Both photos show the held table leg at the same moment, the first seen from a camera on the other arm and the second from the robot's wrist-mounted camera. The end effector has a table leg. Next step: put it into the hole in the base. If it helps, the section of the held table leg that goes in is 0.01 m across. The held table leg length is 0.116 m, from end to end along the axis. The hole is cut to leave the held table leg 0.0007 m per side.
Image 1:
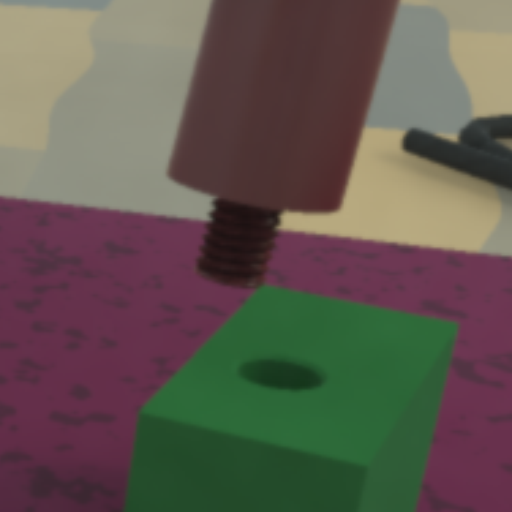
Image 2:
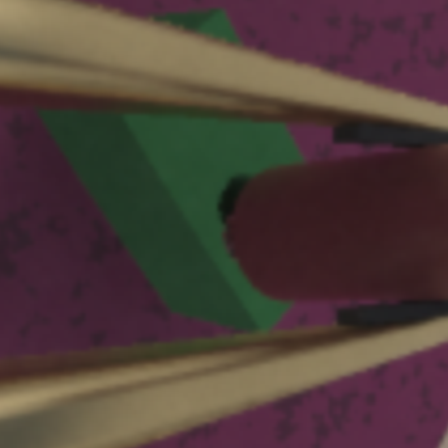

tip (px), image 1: (228, 278)
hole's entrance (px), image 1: (279, 371)
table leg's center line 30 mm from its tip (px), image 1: (288, 57)
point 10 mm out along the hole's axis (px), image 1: (292, 302)
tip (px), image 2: (243, 236)
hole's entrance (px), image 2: (243, 205)
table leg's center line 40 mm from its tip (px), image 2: (400, 225)
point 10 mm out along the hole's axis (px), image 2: (277, 209)
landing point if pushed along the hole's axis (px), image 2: (207, 230)
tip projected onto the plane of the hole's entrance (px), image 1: (216, 352)
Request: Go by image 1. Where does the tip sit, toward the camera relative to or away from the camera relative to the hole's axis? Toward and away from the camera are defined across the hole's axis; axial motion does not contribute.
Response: away
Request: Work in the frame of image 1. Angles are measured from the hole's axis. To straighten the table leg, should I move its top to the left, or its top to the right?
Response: Top to the left
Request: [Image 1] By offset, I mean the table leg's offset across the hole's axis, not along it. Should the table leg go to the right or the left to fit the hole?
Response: It should go to the right.
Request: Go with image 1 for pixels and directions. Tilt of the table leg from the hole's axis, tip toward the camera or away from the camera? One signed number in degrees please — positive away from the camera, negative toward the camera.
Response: -6
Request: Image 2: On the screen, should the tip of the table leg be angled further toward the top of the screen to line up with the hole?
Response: Yes
